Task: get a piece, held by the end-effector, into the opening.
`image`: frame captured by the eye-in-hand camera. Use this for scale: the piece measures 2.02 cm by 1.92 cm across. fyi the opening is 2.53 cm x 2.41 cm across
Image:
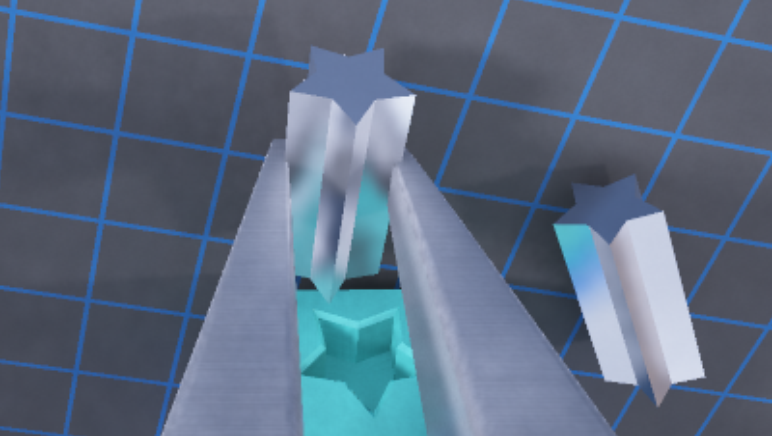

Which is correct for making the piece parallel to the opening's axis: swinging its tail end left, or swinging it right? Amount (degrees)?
left, 3.8°

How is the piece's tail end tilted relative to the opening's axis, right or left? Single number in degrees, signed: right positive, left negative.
+3.8

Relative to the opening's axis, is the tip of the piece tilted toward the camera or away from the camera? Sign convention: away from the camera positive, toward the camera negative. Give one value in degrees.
+12.9

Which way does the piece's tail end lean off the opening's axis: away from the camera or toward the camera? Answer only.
toward

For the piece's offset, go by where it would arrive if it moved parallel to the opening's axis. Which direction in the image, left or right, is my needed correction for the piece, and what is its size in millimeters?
Right, 8 mm

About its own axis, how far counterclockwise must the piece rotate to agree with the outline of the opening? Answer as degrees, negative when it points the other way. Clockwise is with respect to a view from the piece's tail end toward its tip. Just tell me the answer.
+1.5

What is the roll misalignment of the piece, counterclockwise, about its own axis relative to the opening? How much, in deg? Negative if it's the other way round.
-1.5

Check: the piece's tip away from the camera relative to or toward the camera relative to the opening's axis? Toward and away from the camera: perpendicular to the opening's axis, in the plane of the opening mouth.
away
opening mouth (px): (363, 353)
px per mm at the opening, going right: 5.2
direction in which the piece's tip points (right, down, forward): [-0.04, 0.77, 0.64]
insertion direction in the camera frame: [0.00, 0.89, 0.45]
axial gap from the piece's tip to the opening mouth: 13 mm
